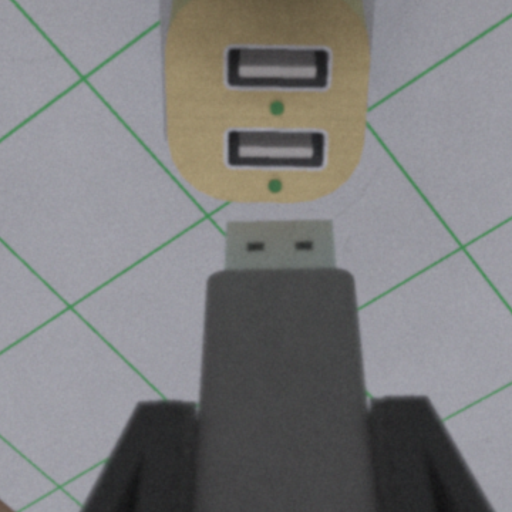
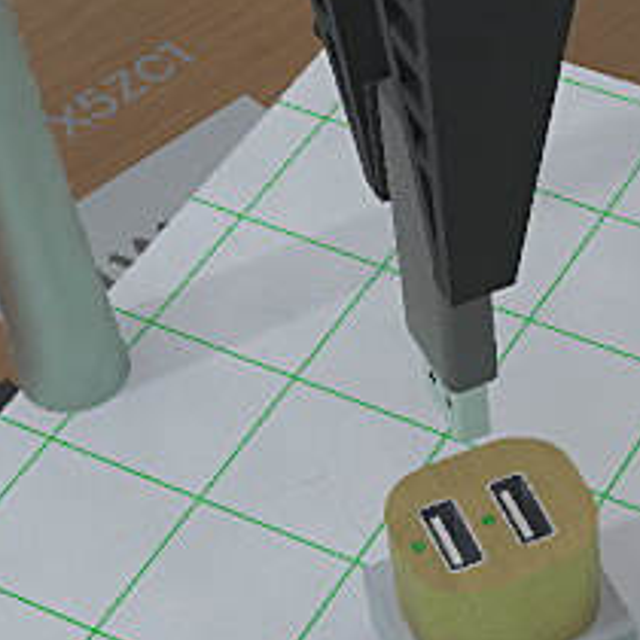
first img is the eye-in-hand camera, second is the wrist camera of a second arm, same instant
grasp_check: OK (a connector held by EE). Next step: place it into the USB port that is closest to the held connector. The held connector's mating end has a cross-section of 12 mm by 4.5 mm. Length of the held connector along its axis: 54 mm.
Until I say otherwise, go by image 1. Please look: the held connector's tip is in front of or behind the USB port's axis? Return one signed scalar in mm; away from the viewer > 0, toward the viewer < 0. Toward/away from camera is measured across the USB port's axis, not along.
-3.0

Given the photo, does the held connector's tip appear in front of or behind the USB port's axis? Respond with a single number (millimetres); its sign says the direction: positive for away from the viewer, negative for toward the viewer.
-3.0

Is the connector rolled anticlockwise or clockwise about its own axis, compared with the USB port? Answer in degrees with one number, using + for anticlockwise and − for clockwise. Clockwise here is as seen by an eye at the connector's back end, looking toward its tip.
2

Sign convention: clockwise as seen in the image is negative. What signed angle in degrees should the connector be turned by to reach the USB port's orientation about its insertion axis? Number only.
-2

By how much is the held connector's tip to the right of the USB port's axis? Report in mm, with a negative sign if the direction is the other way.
0.3
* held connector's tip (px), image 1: (279, 236)
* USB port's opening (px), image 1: (275, 149)
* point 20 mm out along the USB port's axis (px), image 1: (277, 229)
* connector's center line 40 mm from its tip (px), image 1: (284, 476)
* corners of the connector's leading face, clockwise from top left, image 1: (226, 220), (332, 218), (332, 251), (227, 254)
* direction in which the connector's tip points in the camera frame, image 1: [-0.01, -0.61, 0.80]
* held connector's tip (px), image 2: (458, 411)
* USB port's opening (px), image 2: (451, 534)
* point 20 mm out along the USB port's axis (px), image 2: (441, 447)
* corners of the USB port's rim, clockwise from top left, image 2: (418, 510), (451, 498), (485, 559), (452, 571)
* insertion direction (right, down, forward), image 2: [0.01, 0.59, 0.80]
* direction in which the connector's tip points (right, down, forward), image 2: [0.01, 0.59, 0.80]
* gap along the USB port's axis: 26.4 mm
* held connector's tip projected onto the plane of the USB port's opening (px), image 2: (470, 528)
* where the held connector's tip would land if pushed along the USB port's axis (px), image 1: (277, 128)
